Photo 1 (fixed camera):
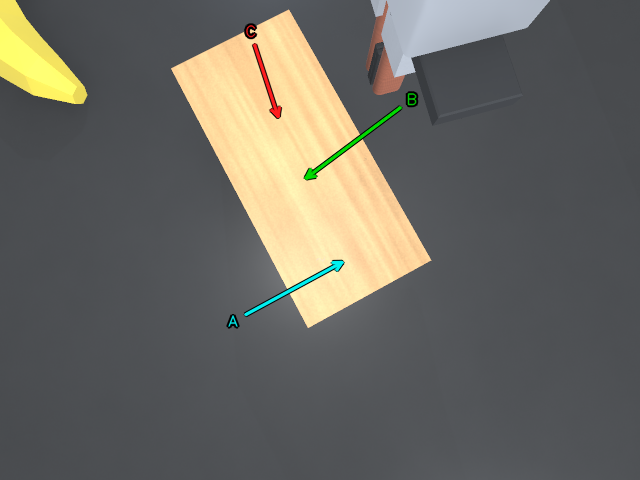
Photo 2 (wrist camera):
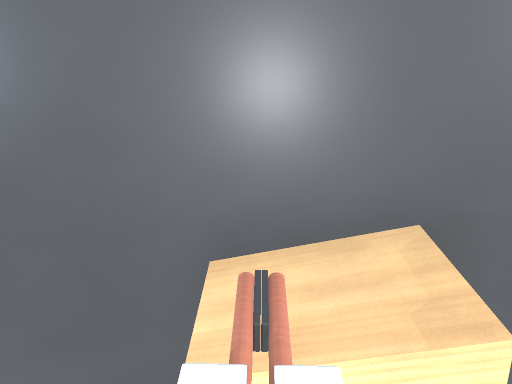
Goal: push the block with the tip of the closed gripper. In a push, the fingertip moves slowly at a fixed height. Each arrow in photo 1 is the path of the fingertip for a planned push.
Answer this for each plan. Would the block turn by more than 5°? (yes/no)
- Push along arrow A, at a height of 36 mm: yes
